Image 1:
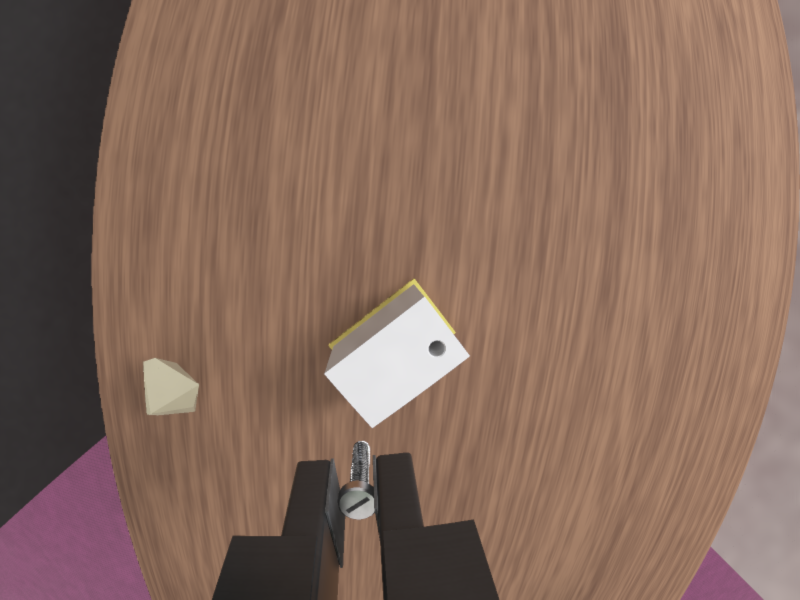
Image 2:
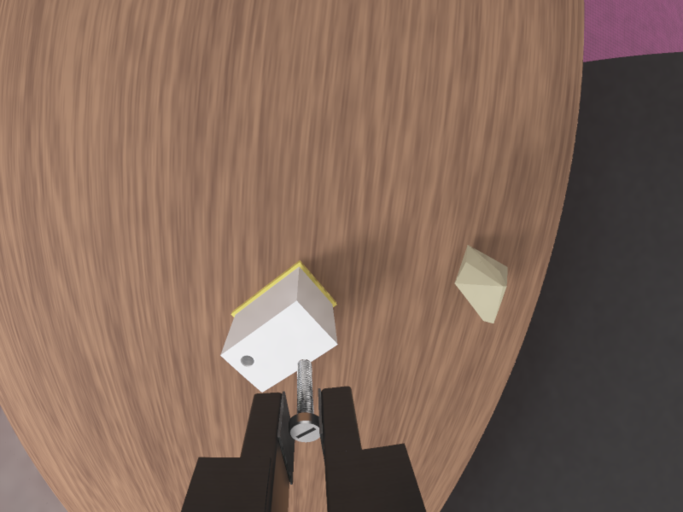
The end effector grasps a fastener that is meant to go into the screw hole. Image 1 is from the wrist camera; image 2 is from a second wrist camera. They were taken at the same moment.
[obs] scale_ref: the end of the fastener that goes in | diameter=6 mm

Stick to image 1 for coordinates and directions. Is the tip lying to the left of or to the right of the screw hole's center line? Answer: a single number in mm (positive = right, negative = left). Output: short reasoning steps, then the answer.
Tip at (361, 447), screw hole at (436, 348)
Gap along the axis ≈ 36.8 mm
Pushed straight in, it lands at (363, 406)
Its miss has a component of 83.5 px left
Scale that way ≈ 2.32 px/mm
Offset = 83.5 / 2.32 = 36.0 mm
Answer: -36.0

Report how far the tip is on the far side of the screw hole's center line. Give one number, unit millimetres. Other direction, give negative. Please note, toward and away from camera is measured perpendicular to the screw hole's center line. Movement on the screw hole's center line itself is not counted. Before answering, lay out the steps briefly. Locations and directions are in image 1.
Image 1: tip at (361, 447), screw hole at (436, 348)
Image 2: tip at (304, 364), screw hole at (247, 361)
Let g be the gap along the axis, d the offset away from image 1's camera, and s the offset to the right in image 1
s ≈ -35.9 mm
In image 1 it looks 18.2 mm out along the axis: 0.31 g + 0.9 d + 0.31 s = 18.2
In image 2 it looks -4.3 mm out along the axis: 0.62 g - 0.7 d + 0.36 s = -4.3
Solving: g = 36.5 mm, d = 20.0 mm
Answer: +20.0

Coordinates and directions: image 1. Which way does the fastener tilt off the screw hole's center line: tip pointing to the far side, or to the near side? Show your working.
Tip at (361, 447)
30 mm back along its center line: (358, 492)
If it were straight, that would be at (359, 496)
The difference has a component of 3.4 px to the near side
At about 2.74 px/mm, that's 3.4 / 2.74 = 1.2 mm
Its back end leans asin(1.2 / 30) = 2° that way, so its tip points to the far side
Answer: far side

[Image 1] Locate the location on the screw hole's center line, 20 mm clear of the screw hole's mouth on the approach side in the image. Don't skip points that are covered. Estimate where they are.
(444, 363)

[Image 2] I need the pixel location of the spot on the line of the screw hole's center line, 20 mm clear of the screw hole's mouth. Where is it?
(242, 385)

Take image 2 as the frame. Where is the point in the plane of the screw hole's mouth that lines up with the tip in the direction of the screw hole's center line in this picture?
(305, 319)

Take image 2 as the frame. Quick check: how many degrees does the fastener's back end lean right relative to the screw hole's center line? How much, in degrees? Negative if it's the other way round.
+1
